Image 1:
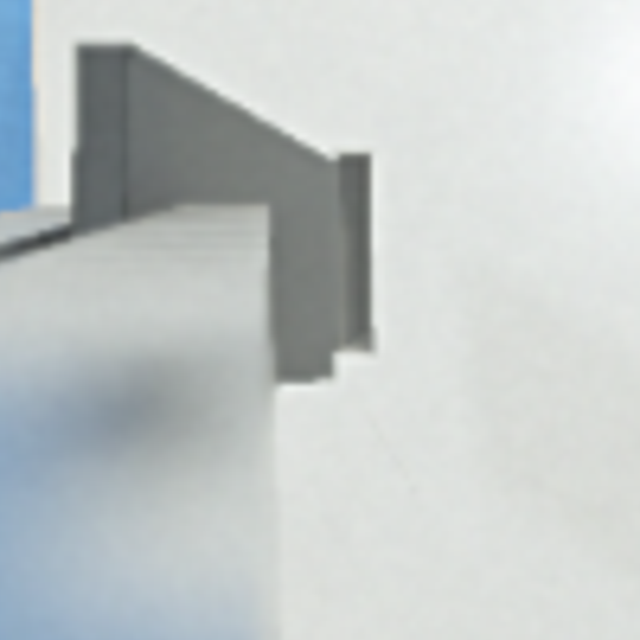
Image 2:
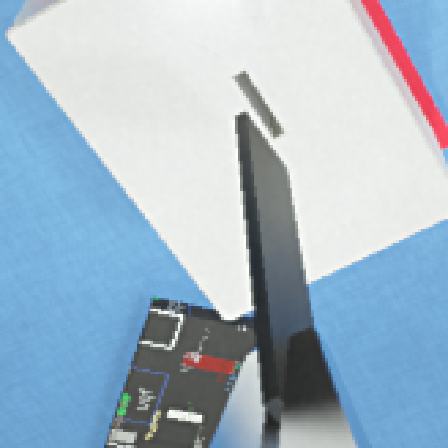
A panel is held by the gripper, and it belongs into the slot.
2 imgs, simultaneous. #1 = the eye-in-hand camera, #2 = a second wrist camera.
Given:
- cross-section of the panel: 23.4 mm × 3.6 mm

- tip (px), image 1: [321, 271]
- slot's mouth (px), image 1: [353, 254]
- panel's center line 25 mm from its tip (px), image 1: [277, 261]
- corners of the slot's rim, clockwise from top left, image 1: [334, 152], [370, 152], [372, 355], [337, 355]
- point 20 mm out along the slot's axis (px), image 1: [322, 270]
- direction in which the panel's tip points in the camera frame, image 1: [-0.01, 0.07, 1.00]
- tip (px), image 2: [261, 142]
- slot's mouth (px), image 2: [259, 106]
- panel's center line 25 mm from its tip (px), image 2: [270, 206]
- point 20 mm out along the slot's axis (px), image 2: [261, 142]
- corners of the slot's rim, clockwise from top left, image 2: [232, 77], [245, 70], [285, 133], [273, 139]
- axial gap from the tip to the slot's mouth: 20.2 mm
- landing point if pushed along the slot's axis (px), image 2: [259, 105]
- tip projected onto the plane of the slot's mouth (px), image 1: [353, 255]
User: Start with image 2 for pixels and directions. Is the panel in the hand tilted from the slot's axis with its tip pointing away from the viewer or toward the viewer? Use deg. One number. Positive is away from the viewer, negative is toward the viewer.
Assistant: -7
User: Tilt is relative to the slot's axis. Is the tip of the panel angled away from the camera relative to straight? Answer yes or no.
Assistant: no
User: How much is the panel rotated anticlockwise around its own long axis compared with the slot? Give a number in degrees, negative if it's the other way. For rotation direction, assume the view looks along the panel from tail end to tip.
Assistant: 0
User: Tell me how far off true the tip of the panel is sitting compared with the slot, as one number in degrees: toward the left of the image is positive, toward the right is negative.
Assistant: 3°
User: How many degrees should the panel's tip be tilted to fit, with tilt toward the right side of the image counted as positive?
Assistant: 3°
